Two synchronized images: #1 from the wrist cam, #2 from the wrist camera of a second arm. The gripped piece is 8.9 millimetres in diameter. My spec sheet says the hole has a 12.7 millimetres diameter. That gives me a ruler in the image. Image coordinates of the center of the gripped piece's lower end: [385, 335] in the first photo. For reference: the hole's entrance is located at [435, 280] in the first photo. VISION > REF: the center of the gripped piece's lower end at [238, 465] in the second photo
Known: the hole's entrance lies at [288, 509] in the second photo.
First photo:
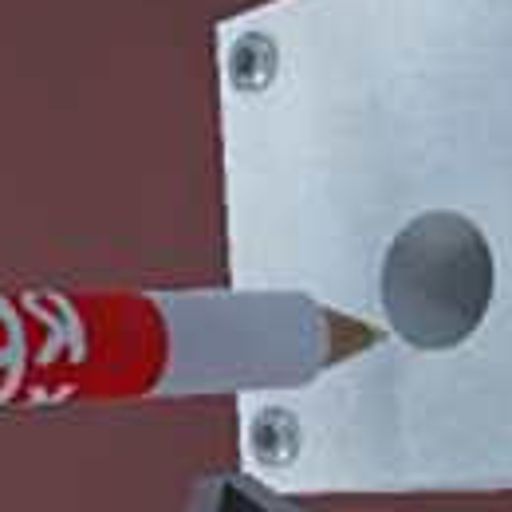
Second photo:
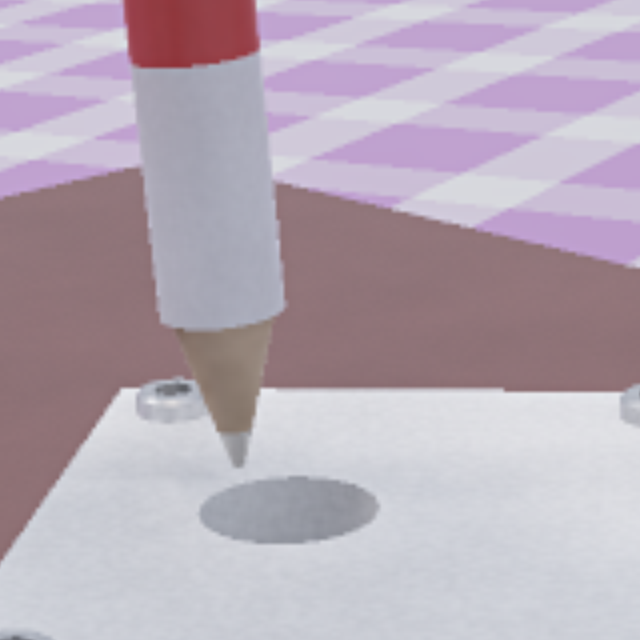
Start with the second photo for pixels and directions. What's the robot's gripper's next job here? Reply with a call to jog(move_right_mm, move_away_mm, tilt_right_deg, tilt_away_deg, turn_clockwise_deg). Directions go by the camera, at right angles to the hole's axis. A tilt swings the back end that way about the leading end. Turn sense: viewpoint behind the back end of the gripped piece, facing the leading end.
jog(3.4, -5.6, 3, -1, 0)
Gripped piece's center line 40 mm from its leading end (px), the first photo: [34, 348]
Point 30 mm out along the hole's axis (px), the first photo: [177, 266]
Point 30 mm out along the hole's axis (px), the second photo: [269, 83]
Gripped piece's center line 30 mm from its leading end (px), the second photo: [194, 50]
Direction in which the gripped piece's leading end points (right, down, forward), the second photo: [0.11, 0.93, 0.36]
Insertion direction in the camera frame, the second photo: [0.06, 0.93, 0.37]
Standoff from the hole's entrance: 1.4 mm
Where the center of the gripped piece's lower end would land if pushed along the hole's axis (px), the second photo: [239, 483]
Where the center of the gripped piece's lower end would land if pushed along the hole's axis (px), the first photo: [396, 336]
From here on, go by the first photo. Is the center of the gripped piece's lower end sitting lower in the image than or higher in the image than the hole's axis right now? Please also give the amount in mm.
Lower, 5.2 mm
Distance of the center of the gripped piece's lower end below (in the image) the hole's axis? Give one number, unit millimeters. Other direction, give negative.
5.2
